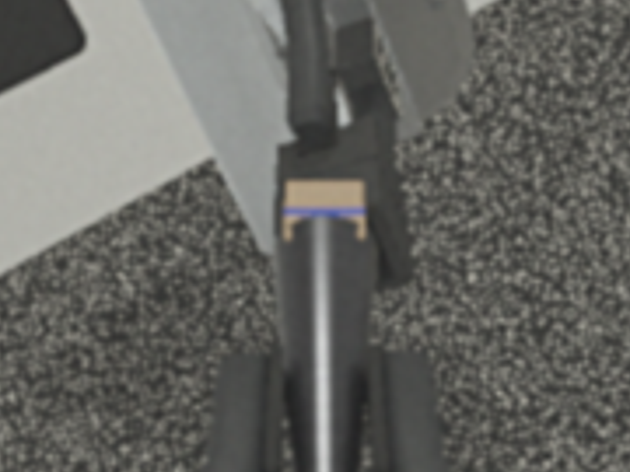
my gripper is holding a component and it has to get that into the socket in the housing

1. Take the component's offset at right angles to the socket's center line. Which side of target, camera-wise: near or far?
Near.
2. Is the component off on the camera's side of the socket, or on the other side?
the camera's side
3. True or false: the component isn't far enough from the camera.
True
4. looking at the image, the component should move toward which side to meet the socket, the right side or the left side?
the right side
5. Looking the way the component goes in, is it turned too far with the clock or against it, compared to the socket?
With it
